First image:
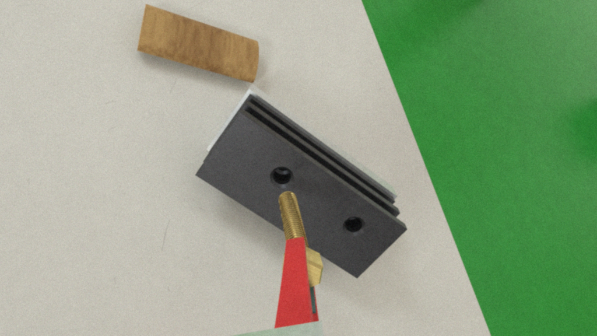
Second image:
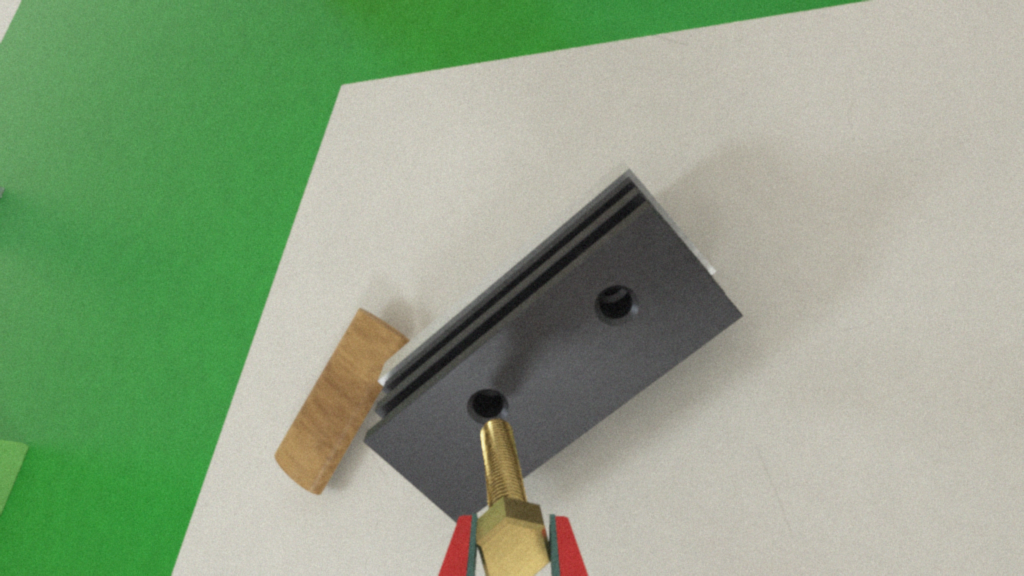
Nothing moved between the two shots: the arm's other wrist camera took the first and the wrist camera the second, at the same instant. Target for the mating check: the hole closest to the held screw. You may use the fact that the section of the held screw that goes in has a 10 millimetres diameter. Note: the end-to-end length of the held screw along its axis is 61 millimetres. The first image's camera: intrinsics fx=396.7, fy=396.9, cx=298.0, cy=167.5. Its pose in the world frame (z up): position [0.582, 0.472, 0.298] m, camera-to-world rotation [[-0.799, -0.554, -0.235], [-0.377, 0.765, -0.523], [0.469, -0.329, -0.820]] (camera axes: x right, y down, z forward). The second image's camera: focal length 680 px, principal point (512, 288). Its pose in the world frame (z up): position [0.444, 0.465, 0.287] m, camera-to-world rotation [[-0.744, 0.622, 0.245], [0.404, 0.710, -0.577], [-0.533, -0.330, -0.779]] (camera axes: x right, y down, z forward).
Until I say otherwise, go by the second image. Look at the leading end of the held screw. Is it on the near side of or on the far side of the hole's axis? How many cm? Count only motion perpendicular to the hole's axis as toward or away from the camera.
near side, 0.37 cm
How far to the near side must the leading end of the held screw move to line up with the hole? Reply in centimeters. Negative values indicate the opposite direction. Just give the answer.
-0.37
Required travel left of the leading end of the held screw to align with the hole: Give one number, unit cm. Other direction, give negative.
+0.34
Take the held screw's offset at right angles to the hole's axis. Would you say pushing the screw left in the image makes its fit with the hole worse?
No
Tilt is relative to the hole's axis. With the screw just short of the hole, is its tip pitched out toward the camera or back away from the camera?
Back away from the camera
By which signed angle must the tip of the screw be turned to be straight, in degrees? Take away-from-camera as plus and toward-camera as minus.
-8°
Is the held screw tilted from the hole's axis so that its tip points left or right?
left
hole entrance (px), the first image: (281, 177)
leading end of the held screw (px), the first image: (287, 198)
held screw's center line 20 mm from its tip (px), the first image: (291, 219)
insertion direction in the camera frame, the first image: [0.01, -0.40, 0.91]
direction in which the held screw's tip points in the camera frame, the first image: [-0.13, -0.46, 0.88]
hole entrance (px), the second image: (487, 407)
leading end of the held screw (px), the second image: (496, 432)
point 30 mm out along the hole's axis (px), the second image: (483, 460)
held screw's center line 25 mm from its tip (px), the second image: (503, 472)
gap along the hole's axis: 2.06 cm
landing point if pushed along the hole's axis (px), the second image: (498, 398)
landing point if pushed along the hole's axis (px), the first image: (288, 182)
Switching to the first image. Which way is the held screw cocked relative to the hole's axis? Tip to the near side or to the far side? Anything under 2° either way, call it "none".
near side
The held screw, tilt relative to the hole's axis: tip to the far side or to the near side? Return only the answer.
near side
